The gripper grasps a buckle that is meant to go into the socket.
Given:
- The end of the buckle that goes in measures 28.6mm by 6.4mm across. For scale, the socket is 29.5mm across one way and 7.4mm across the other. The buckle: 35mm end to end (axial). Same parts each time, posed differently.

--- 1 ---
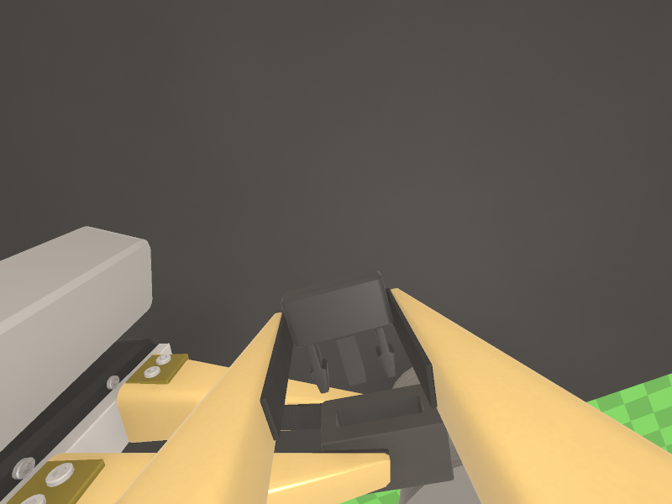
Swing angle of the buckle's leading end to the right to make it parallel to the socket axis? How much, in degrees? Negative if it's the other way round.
-3
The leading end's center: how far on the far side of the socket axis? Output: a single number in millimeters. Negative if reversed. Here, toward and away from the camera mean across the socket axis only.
3.9
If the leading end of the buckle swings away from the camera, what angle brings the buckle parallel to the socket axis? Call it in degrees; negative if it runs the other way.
5
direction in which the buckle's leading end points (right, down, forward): [0.26, 0.95, 0.19]

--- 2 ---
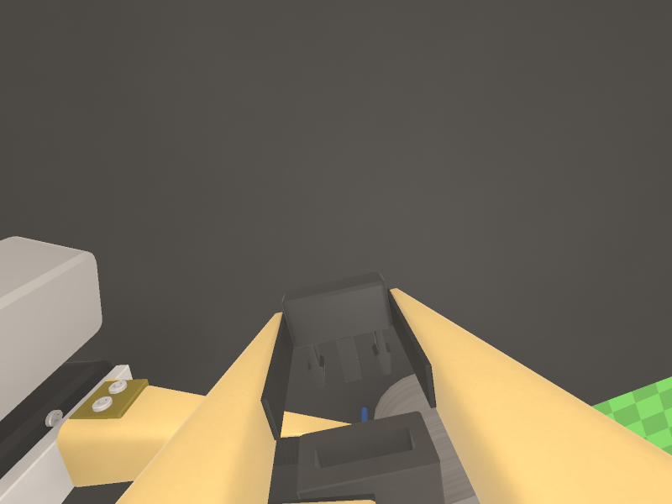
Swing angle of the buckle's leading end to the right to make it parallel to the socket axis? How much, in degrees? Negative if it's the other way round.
-1
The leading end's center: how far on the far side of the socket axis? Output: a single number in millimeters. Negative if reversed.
19.0
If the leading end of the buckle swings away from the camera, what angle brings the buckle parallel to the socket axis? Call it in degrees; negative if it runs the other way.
-1
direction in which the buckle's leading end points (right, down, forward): [0.21, 0.93, 0.31]

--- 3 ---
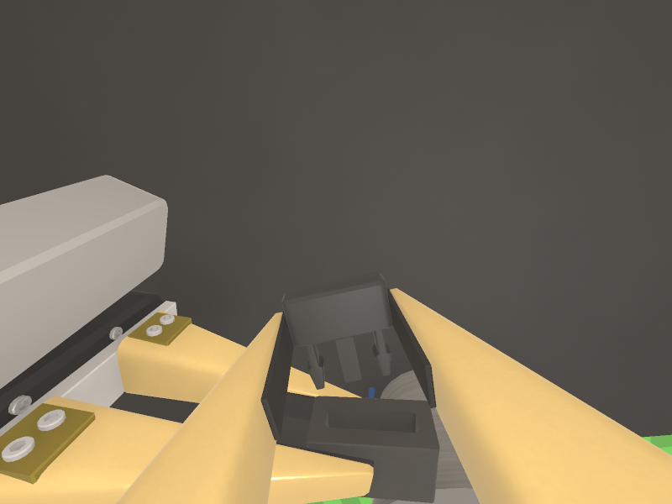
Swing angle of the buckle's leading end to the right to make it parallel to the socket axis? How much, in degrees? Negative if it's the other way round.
-8
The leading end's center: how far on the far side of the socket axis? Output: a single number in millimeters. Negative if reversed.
9.8
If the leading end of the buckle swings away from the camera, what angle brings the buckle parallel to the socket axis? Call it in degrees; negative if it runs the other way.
2
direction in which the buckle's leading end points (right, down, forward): [0.20, 0.94, 0.29]

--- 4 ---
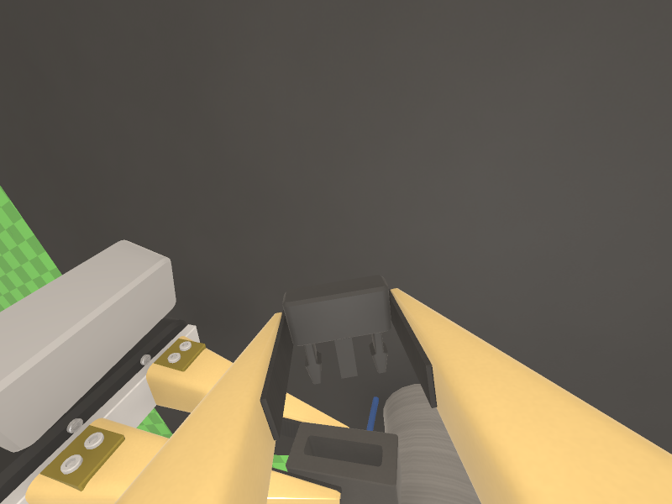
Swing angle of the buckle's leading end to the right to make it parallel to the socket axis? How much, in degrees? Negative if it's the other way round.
0
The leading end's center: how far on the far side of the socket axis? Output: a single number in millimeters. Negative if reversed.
7.9
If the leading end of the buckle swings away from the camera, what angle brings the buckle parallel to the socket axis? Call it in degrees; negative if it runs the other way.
0
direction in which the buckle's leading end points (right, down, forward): [0.15, 0.90, 0.40]

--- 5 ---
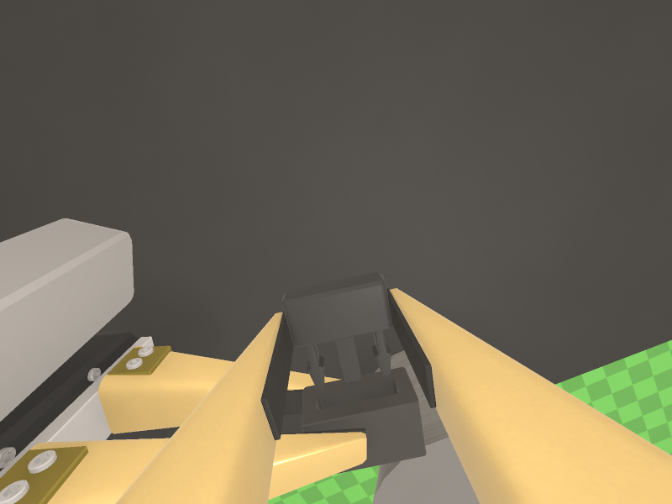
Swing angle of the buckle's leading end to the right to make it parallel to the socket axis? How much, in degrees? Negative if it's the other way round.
0
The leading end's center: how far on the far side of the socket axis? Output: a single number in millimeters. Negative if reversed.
0.0
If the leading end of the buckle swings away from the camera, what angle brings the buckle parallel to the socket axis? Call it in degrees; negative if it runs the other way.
0
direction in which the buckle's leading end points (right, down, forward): [0.20, 0.94, 0.29]

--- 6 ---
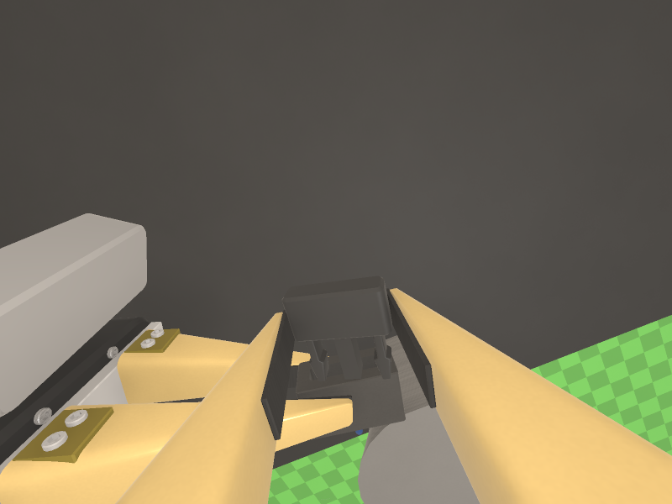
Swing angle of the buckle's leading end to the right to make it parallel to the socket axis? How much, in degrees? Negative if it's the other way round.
-2
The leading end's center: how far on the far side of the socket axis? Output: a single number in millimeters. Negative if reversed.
-14.0
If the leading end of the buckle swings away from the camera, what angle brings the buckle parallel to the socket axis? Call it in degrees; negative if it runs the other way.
-2
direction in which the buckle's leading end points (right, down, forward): [0.23, 0.91, 0.34]

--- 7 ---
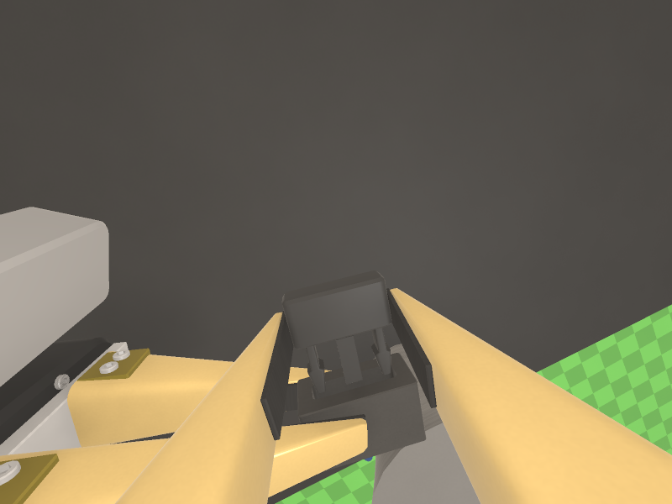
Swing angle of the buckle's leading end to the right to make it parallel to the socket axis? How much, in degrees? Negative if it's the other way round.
0
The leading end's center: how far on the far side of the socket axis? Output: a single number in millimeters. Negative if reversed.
0.0
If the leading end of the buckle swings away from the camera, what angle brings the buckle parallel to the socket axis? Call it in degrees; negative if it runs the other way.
0
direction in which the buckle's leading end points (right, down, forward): [0.20, 0.94, 0.26]
